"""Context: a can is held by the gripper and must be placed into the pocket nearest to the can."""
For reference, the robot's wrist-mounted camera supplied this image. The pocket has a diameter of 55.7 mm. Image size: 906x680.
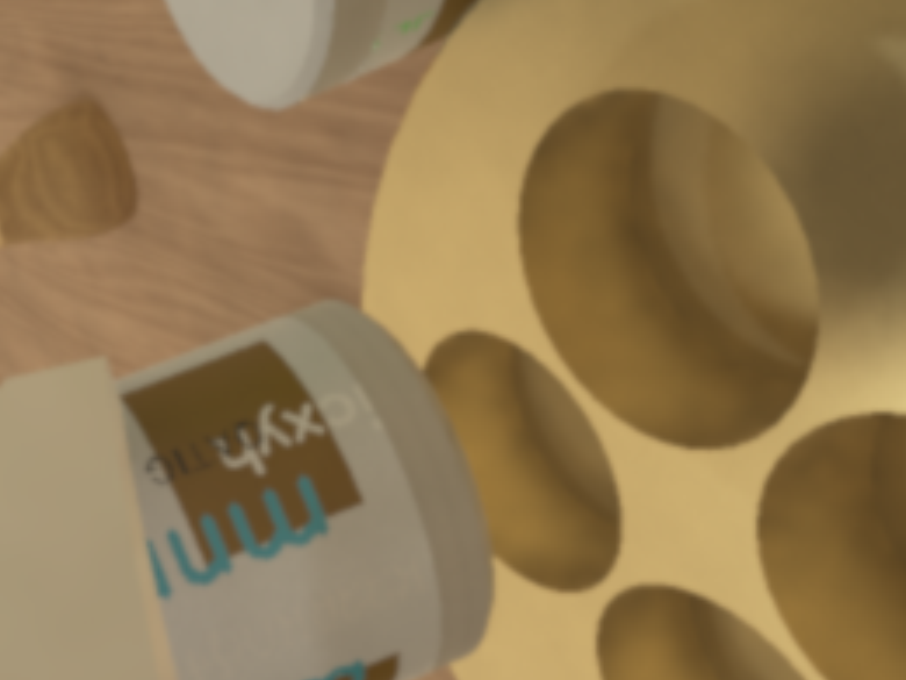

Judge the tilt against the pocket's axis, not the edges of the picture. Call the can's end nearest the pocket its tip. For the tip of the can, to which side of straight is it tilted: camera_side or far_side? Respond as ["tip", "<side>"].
["tip", "camera_side"]

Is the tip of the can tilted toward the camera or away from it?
toward

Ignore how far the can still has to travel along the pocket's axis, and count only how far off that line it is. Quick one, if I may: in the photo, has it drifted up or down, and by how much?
Down, 8.2 mm

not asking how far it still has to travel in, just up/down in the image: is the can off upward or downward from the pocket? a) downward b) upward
a

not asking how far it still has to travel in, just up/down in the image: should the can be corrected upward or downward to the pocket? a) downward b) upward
b

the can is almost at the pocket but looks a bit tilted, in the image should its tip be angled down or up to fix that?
its tip should be angled up.

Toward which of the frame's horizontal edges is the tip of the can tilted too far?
Toward the bottom edge

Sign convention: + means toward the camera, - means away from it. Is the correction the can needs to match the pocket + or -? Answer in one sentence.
The correction is +.

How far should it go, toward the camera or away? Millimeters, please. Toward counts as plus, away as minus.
+5.6 mm

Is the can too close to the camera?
No.
